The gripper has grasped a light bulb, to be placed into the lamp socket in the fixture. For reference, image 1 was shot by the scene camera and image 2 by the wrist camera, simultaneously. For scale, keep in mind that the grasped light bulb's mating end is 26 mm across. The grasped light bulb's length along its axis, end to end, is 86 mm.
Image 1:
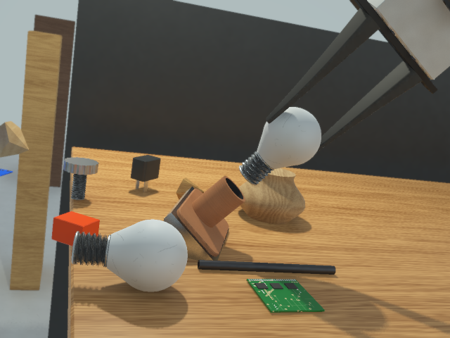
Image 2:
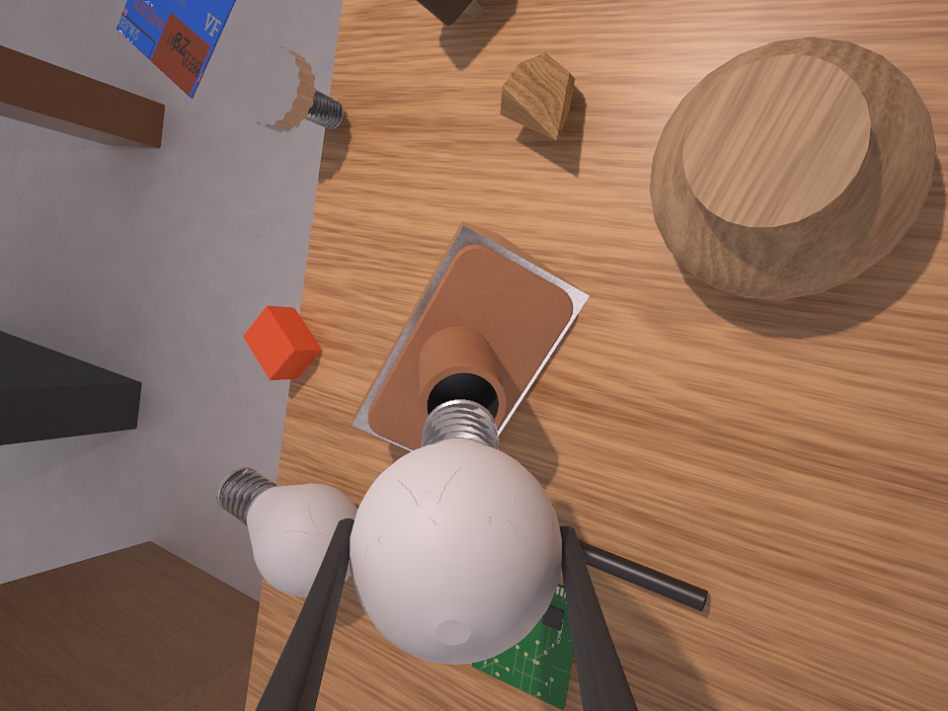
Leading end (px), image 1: (247, 176)
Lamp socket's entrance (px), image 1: (234, 188)
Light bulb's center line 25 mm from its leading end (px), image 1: (265, 159)
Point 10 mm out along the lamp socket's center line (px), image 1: (242, 182)
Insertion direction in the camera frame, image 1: [-0.75, 0.62, 0.23]
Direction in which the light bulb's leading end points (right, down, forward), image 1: [-0.70, 0.64, 0.30]
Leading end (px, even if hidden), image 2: (460, 429)
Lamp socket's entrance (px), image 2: (462, 405)
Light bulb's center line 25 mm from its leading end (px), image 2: (459, 472)
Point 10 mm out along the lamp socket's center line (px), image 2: (464, 418)
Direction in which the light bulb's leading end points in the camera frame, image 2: [0.00, -0.42, 0.91]
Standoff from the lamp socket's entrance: 18 mm
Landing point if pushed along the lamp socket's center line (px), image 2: (457, 405)
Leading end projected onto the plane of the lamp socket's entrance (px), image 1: (233, 187)

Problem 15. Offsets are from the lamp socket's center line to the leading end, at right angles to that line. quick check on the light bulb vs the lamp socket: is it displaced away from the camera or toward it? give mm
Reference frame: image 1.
toward the camera, 1 mm

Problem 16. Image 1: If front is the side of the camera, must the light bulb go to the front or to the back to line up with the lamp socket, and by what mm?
To the back, 1 mm.

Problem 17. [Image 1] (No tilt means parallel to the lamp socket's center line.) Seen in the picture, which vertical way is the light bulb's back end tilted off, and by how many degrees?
Up, 2.4°

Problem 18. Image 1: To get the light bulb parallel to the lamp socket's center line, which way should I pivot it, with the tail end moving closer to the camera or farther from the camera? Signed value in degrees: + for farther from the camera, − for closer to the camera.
4.8

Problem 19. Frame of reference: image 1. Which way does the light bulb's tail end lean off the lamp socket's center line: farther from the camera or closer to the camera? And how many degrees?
4.8 degrees closer
